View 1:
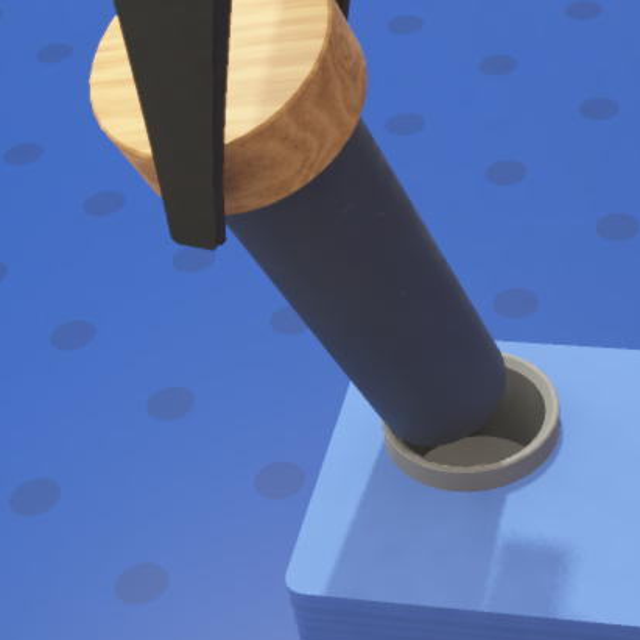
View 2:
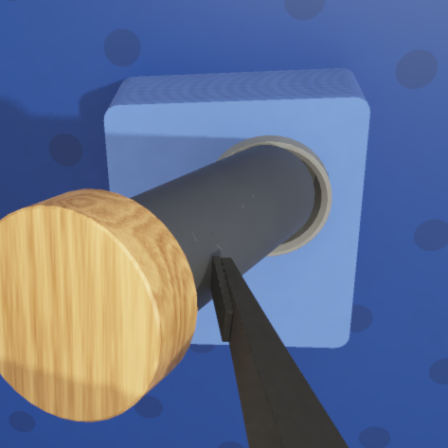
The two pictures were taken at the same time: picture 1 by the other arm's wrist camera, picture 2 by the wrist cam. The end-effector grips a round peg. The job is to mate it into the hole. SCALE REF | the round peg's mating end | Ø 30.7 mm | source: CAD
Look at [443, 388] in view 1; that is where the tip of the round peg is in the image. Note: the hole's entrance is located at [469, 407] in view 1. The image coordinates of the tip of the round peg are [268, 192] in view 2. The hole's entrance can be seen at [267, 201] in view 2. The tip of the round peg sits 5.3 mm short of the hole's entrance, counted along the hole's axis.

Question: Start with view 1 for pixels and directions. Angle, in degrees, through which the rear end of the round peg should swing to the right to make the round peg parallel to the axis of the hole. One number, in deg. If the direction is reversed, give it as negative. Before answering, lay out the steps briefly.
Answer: Tip at [443, 388]
50 mm back along its center line: [364, 273]
If it were straight, that would be at [423, 207]
The difference has a component of 64.9 px to the left
At about 4.98 px/mm, that's 64.9 / 4.98 = 13.0 mm
Its rear end leans asin(13.0 / 50) = 15° that way, so its tip points to the right
Answer: 15
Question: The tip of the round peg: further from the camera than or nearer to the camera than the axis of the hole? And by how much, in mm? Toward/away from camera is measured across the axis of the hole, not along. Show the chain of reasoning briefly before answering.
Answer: View 1: tip at [443, 388], hole at [469, 407]
View 2: tip at [268, 192], hole at [267, 201]
Let g be the gap along the axis, d the offset away from view 1's camera, and s the offset to the right in view 1
s ≈ -5.4 mm
In view 1 it looks 4.8 mm out along the axis: 0.73 g + 0.69 d + 0.01 s = 4.8
In view 2 it looks 0.4 mm across the axis (right is positive): 0.98 d + 0.18 s = 0.4
Solving: g = 5.3 mm, d = 1.4 mm
Answer: further, 1.4 mm
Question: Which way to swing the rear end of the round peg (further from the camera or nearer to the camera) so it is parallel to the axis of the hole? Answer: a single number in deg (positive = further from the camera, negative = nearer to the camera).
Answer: 17
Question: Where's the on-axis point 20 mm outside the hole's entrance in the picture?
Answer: [463, 341]
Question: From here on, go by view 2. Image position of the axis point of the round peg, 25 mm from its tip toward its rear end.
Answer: [239, 209]
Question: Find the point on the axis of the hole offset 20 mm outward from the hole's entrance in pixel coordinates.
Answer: [268, 228]
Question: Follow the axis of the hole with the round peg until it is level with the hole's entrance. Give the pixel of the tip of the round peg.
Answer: [267, 185]
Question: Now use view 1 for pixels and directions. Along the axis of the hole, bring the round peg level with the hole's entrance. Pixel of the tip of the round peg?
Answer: [445, 405]
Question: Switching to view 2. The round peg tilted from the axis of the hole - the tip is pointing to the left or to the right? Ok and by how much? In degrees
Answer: right, 19°
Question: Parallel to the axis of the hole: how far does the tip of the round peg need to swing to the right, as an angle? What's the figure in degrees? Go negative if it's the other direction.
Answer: -19
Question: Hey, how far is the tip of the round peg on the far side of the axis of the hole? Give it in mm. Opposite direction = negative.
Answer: -5.6
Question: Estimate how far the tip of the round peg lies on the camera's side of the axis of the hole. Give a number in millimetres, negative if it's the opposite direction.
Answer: 5.6
